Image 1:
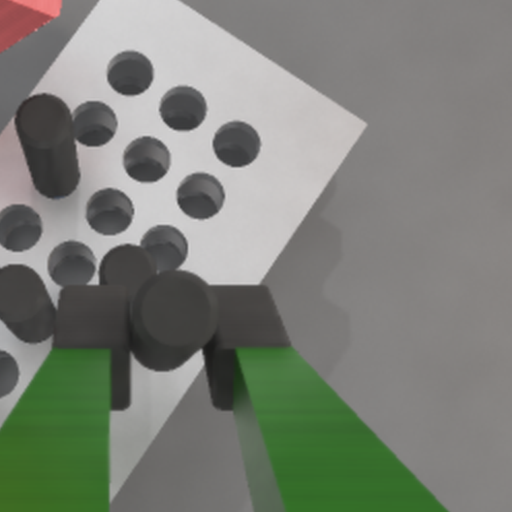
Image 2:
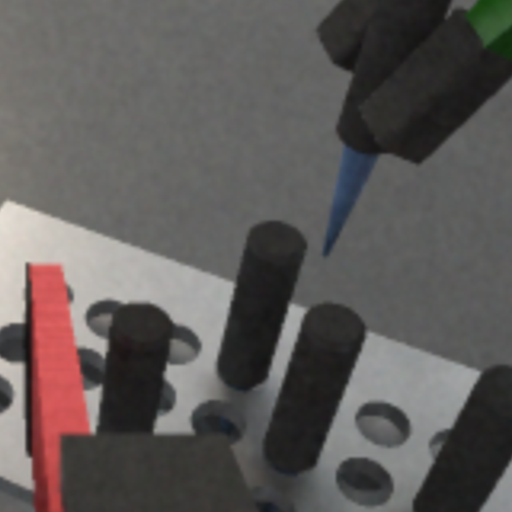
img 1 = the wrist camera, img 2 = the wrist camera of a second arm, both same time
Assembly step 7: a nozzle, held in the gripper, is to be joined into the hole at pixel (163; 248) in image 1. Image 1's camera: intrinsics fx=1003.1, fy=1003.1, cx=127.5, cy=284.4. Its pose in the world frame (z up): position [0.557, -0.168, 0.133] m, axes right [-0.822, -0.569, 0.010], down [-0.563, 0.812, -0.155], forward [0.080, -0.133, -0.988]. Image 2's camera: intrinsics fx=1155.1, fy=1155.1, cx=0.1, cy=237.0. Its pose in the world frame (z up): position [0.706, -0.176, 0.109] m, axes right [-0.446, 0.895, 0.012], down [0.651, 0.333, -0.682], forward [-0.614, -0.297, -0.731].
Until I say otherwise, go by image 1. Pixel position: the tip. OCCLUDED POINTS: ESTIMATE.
[154, 352]
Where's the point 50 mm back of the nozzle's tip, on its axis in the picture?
[170, 322]
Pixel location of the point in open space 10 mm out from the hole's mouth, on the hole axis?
[166, 238]
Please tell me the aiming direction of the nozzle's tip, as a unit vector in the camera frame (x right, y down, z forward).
[-0.01, 0.14, 0.99]
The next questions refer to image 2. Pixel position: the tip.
[325, 255]
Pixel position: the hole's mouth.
[175, 343]
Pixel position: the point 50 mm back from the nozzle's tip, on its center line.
[408, 15]
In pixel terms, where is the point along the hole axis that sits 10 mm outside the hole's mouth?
[181, 309]
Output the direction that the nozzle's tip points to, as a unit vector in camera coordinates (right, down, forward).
[-0.03, 0.68, 0.73]
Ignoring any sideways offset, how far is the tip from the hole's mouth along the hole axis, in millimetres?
24 mm
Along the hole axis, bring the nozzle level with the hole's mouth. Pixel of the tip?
[296, 342]
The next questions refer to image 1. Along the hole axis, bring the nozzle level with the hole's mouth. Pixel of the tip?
[150, 363]
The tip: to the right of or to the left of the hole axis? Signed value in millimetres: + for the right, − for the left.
-3
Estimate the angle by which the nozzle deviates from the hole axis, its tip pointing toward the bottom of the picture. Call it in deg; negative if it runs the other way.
-1.0
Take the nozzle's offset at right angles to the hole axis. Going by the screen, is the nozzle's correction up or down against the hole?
The correction is up on the screen.
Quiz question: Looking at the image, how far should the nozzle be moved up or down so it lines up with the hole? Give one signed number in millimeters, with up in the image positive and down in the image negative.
+23 mm
